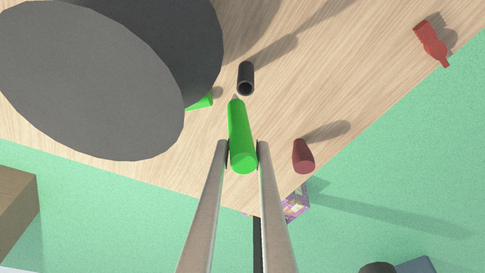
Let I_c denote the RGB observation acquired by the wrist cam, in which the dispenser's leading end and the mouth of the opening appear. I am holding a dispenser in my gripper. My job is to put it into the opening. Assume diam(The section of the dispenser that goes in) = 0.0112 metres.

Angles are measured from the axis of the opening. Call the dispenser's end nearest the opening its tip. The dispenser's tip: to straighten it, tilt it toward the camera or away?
Toward, by 11.2°.
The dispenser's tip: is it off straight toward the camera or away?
Away, by 11.2°.
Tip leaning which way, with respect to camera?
Away from the camera.
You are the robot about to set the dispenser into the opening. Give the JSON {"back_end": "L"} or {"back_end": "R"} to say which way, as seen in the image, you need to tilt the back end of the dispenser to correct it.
{"back_end": "L"}
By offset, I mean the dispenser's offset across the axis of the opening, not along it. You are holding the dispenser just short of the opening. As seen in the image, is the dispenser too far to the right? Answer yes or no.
No
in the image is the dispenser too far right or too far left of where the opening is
too far left
